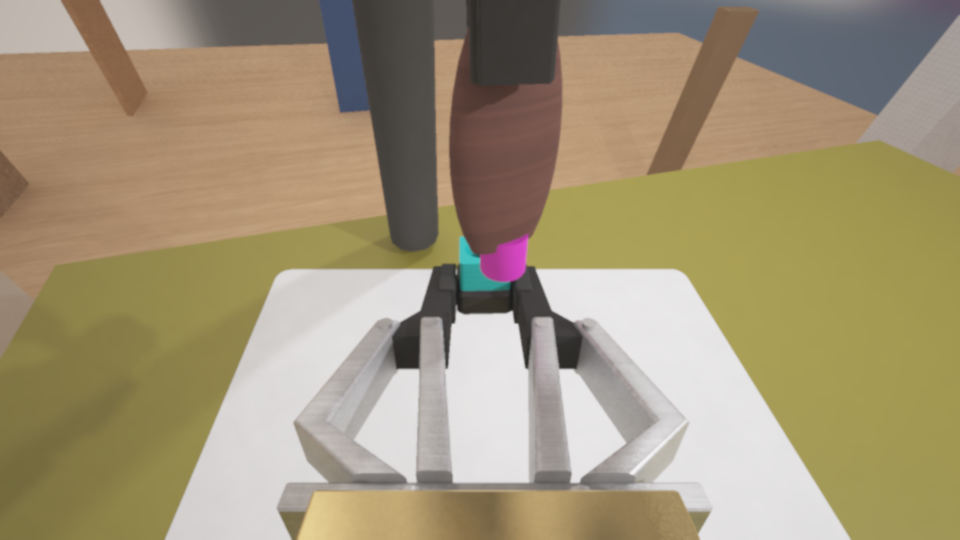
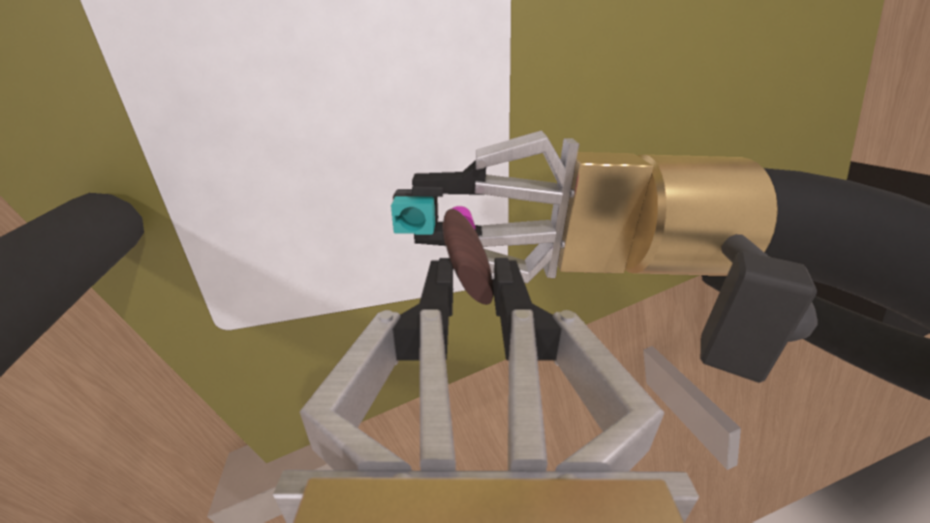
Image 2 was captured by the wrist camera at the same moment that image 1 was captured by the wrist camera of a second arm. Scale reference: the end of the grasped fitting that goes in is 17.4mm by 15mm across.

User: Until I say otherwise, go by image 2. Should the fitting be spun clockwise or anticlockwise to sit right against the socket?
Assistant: clockwise
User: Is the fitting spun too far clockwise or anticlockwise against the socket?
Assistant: anticlockwise
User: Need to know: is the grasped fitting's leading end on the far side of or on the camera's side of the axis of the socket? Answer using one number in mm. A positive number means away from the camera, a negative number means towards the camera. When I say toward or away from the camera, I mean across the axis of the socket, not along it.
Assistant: -11
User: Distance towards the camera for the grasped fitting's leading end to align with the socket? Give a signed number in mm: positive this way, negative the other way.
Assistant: -11
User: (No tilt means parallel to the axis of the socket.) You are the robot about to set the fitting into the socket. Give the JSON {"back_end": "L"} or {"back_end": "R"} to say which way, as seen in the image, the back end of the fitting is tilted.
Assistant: {"back_end": "R"}
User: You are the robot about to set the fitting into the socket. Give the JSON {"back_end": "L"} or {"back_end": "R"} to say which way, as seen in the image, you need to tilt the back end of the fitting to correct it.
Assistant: {"back_end": "L"}
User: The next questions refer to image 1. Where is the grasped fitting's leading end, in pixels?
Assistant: [502, 268]
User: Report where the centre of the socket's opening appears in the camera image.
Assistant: [484, 248]
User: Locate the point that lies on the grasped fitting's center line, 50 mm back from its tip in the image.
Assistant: [509, 113]
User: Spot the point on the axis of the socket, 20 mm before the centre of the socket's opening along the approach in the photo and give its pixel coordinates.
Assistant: [484, 201]
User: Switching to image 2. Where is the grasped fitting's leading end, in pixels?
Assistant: [458, 217]
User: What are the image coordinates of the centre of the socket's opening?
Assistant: [412, 219]
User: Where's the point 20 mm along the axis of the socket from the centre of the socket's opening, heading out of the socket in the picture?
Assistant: [407, 233]
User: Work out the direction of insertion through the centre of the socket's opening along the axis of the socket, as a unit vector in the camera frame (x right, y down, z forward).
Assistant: [0.03, -0.48, 0.88]
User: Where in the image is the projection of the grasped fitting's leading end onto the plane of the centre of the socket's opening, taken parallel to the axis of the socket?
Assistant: [459, 212]
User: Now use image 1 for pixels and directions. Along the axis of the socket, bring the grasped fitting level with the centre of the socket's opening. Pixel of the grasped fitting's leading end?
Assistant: [501, 286]
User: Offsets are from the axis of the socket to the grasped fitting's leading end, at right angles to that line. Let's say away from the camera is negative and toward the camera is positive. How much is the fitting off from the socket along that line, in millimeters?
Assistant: +28 mm
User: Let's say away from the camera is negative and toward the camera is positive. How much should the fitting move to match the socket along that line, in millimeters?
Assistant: -28 mm
